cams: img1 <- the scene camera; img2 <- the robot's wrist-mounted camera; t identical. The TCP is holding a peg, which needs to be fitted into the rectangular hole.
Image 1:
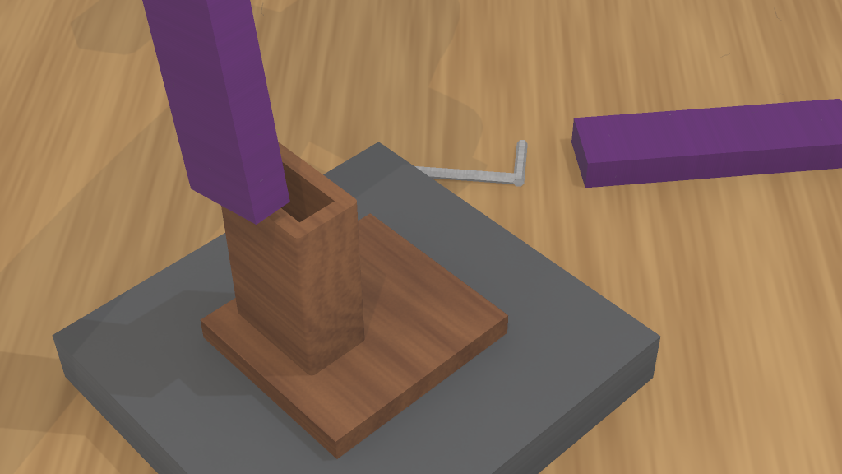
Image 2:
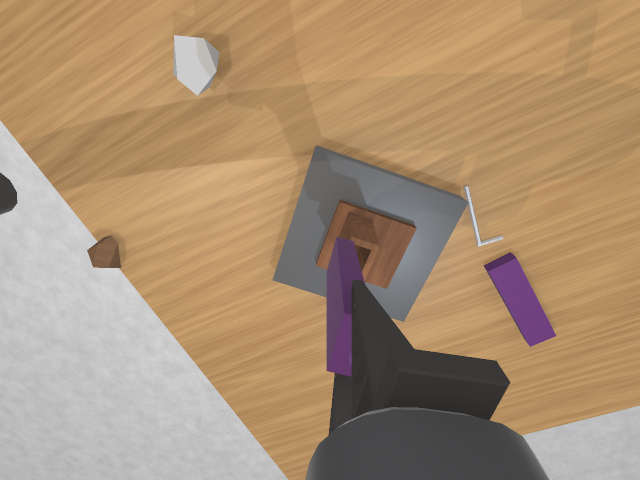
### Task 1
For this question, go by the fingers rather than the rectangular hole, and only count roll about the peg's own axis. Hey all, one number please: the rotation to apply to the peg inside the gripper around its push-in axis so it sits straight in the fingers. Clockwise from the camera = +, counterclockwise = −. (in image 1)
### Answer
-4°
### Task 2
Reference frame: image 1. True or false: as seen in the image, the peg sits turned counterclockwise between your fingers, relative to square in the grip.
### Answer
False
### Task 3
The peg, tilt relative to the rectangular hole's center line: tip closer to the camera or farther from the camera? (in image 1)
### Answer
closer
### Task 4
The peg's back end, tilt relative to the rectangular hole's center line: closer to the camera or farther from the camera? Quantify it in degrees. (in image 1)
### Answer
farther, 6°
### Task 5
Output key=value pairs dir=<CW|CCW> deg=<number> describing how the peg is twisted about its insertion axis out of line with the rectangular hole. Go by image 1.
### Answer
dir=CCW deg=5
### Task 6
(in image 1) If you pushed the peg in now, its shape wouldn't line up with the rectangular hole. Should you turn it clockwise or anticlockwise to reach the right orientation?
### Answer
Turn it clockwise.
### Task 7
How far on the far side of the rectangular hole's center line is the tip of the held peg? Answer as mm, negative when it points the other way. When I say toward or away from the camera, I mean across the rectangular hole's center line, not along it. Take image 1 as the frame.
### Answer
-5
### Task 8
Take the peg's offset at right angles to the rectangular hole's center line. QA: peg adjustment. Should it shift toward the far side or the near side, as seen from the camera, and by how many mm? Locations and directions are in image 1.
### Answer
Far side, 5 mm
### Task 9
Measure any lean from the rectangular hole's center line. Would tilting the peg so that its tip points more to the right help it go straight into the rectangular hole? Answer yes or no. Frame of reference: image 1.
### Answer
no
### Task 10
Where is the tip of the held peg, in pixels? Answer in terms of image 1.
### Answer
(239, 195)
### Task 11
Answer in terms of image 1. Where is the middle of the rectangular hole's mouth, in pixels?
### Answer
(285, 187)
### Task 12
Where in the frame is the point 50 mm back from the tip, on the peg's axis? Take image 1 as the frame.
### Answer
(204, 39)
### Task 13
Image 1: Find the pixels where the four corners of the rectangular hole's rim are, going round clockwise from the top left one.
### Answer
(237, 174), (272, 154), (334, 201), (299, 222)
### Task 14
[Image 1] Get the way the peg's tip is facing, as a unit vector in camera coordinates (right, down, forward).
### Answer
[0.09, 0.78, 0.62]
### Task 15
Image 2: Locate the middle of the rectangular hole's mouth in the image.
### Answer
(356, 263)
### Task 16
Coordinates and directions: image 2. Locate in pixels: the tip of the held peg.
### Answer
(339, 257)
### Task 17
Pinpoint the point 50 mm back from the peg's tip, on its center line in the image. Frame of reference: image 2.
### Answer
(343, 285)
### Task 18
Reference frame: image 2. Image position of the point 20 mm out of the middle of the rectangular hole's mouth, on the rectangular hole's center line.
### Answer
(357, 276)
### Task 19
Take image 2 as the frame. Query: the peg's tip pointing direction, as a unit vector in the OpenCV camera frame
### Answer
[0.02, -0.29, 0.96]
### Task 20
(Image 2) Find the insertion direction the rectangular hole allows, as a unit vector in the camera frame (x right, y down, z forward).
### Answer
[0.06, -0.39, 0.92]
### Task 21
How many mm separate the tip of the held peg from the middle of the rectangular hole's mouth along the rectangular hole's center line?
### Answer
4 mm
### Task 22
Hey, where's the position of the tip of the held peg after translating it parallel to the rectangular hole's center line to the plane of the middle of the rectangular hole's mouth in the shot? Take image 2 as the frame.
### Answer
(339, 254)
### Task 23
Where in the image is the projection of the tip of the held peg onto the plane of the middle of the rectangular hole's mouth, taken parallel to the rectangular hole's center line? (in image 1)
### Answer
(241, 205)
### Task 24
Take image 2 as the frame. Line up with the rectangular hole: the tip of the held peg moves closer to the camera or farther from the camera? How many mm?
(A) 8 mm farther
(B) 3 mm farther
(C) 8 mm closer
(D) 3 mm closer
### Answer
A
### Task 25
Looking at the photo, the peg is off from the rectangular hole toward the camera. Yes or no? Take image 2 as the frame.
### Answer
Yes
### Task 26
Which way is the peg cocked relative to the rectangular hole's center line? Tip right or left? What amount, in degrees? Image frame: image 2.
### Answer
left, 3°
